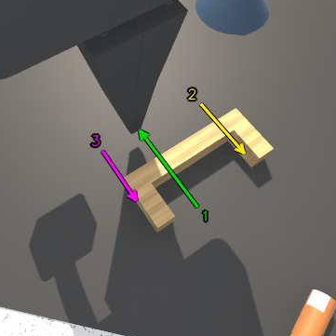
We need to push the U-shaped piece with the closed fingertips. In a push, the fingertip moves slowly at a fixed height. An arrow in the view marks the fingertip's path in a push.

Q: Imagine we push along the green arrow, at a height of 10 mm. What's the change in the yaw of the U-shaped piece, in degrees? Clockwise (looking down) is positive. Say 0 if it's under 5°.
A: 39
